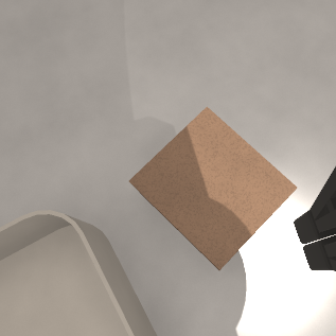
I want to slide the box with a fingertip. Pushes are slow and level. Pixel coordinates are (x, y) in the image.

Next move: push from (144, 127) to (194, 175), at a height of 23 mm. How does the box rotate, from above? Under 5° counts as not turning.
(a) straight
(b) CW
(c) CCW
a
